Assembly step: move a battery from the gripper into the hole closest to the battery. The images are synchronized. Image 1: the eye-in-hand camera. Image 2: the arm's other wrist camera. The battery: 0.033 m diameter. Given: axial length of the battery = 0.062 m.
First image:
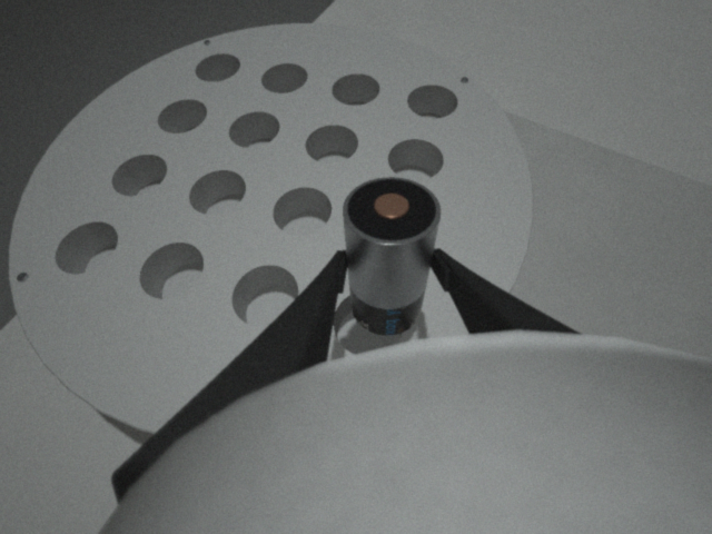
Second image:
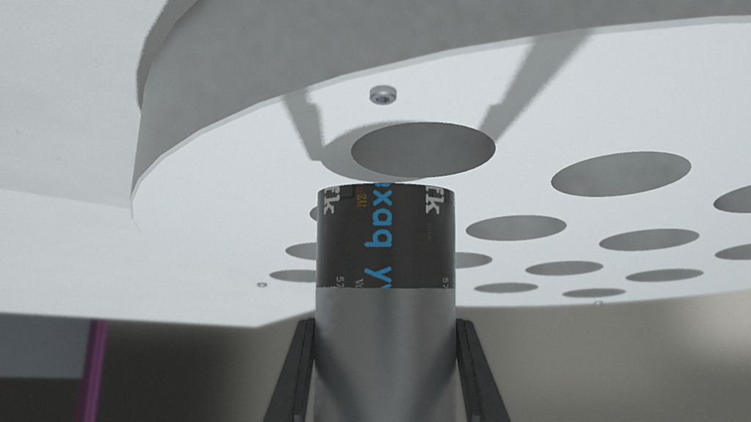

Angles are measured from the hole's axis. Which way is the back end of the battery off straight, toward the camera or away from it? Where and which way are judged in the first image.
Away from the camera, by 10°.
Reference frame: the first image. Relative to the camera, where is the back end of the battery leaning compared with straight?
Away from the camera
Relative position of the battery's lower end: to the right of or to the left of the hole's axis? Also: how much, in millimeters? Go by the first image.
8 mm right
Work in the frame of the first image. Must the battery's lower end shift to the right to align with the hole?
no
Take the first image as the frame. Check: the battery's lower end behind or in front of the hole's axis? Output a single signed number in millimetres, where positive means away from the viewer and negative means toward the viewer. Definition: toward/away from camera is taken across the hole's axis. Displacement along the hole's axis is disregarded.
+6
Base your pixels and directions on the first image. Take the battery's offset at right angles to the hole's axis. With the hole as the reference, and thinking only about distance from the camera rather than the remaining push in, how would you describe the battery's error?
Further from the camera than the target
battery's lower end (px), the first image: (386, 304)
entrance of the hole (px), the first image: (368, 322)
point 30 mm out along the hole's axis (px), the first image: (367, 297)
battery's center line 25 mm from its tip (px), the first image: (387, 272)
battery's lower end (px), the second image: (386, 193)
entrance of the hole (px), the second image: (422, 153)
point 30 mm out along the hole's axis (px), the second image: (425, 278)
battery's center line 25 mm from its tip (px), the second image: (385, 297)
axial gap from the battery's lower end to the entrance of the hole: 8 mm
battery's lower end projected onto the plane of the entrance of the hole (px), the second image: (386, 162)
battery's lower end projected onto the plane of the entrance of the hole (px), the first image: (385, 310)
